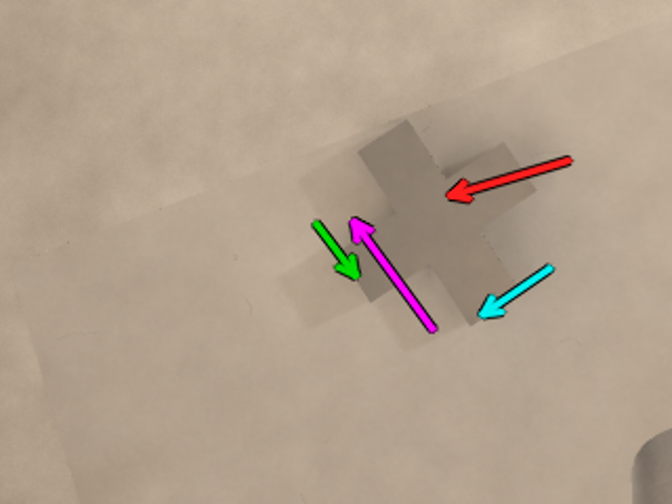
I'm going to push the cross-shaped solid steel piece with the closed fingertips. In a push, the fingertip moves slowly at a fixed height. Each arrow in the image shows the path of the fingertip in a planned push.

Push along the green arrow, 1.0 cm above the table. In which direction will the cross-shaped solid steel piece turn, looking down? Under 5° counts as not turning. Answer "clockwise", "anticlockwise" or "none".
anticlockwise
